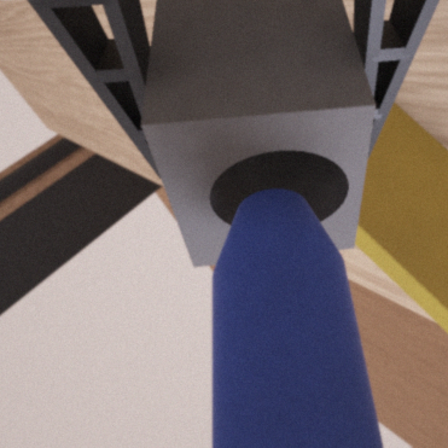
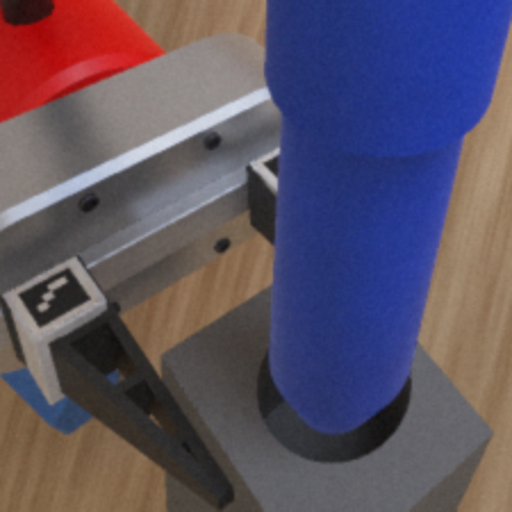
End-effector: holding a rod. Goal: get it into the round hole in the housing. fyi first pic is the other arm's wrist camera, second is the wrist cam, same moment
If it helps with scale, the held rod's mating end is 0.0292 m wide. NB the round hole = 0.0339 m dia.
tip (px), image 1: (272, 211)
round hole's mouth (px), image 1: (280, 196)
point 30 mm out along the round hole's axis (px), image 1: (294, 314)
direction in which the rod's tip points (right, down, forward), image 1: [-0.15, -0.72, 0.68]
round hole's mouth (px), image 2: (335, 382)
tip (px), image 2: (335, 393)
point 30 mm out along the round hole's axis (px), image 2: (350, 312)
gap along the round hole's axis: 0.24 cm
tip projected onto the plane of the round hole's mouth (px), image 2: (334, 398)
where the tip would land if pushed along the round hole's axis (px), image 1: (272, 203)
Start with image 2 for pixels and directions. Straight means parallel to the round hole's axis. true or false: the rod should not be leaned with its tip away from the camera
false
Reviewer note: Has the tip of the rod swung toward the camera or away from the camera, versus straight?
The tip has swung 2° toward the camera.
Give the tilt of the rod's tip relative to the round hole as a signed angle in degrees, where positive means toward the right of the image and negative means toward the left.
+2°
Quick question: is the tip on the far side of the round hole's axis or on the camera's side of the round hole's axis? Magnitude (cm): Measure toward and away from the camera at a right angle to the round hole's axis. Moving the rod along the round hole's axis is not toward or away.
0.35 cm to the camera's side
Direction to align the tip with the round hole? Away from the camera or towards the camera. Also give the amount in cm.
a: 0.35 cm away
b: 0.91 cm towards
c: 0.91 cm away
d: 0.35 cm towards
a
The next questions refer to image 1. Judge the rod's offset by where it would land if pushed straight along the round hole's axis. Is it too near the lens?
No
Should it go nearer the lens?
Yes
